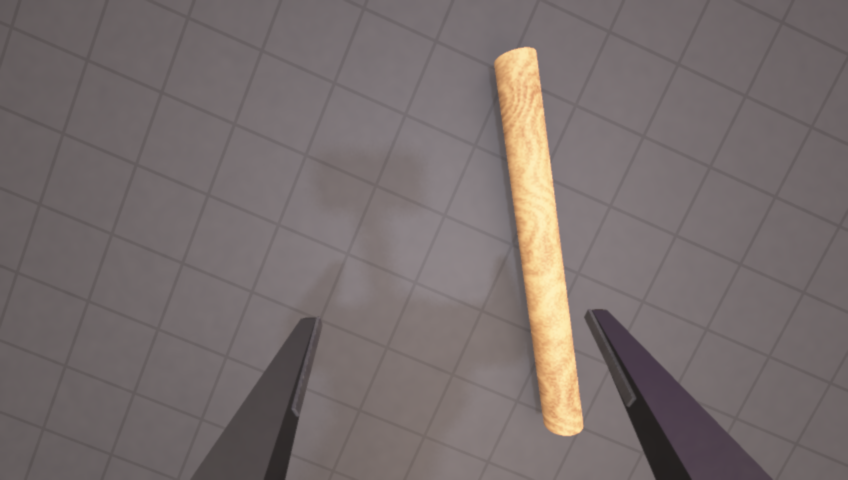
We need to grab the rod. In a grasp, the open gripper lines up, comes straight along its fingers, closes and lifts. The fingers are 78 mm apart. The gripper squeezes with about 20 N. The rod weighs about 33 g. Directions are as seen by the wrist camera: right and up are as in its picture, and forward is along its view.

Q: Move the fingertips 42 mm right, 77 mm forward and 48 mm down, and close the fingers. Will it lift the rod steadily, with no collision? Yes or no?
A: Yes

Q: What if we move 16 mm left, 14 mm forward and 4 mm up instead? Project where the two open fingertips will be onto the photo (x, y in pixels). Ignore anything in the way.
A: (287, 296) and (518, 290)

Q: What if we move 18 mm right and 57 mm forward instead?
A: (398, 290) and (564, 285)
